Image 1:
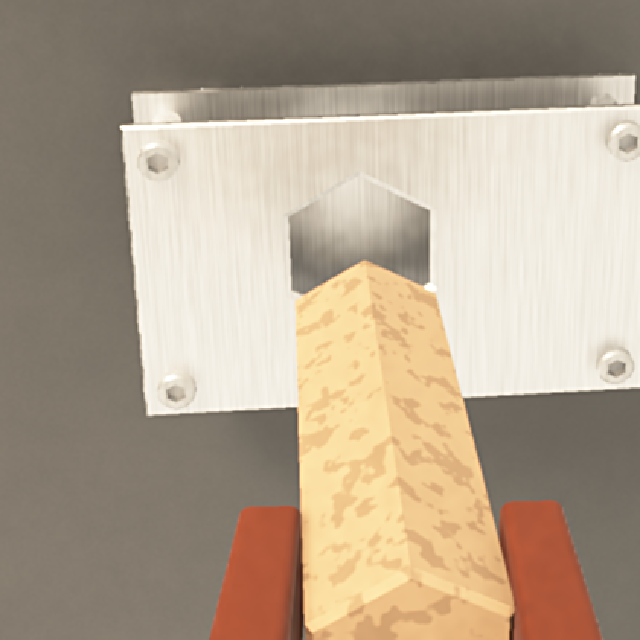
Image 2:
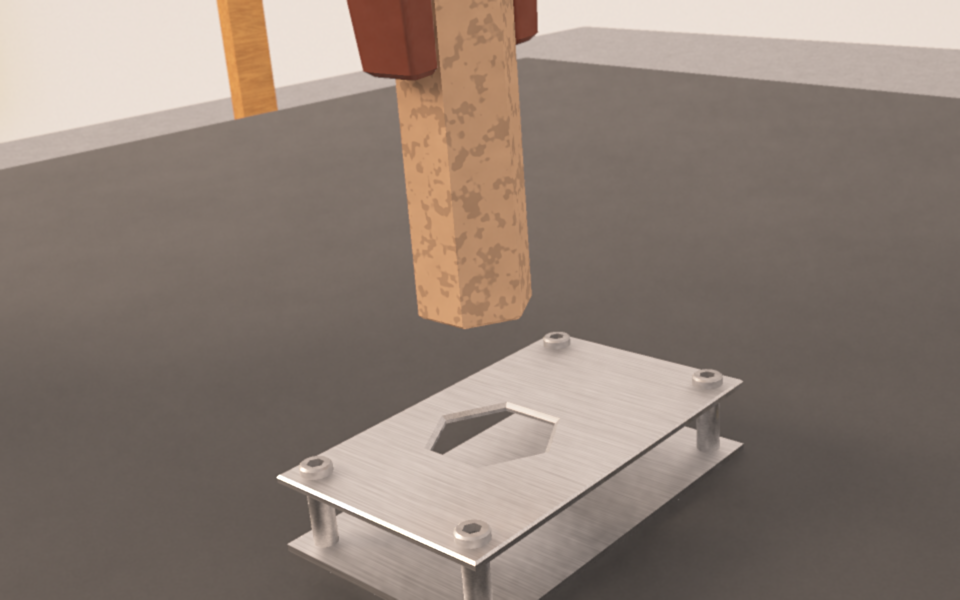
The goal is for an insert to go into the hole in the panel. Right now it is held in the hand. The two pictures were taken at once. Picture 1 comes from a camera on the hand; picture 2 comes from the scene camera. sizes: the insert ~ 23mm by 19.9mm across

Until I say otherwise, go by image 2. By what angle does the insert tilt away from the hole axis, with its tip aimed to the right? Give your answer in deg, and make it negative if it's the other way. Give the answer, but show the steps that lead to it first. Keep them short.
Tip at (476, 308)
50 mm back along its center line: (455, 48)
If it were straight, that would be at (453, 49)
The difference has a component of 1.3 px to the right
At about 5.56 px/mm, that's 1.3 / 5.56 = 0.2 mm
Its rear end leans asin(0.2 / 50) = 0° that way
Final answer: 0
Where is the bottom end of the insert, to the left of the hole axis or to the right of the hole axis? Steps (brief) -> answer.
Tip at (476, 308), hole at (493, 433)
Gap along the axis ≈ 27.0 mm
Pushed straight in, it lands at (486, 433)
Its miss has a component of 6.2 px to the left
Scale that way ≈ 4.94 px/mm
Offset = 6.2 / 4.94 = 1.3 mm
Final answer: left
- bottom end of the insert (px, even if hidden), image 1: (366, 330)
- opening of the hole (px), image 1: (360, 252)
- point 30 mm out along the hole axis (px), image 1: (372, 347)
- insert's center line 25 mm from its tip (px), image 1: (379, 431)
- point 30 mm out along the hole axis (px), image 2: (481, 294)
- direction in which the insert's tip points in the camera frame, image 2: [0.07, 0.94, 0.34]
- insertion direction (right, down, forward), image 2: [0.08, 0.94, 0.34]
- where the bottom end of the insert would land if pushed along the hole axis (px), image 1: (356, 247)
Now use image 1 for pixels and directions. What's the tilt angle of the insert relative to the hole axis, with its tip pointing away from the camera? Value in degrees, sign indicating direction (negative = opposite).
0
